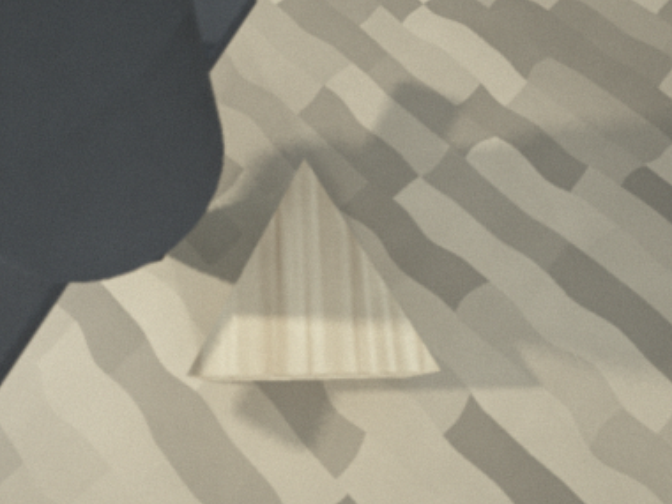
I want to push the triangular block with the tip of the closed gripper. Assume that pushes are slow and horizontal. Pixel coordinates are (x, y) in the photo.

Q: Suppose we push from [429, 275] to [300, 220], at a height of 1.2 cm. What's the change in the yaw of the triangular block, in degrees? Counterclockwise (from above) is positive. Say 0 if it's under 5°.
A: 28
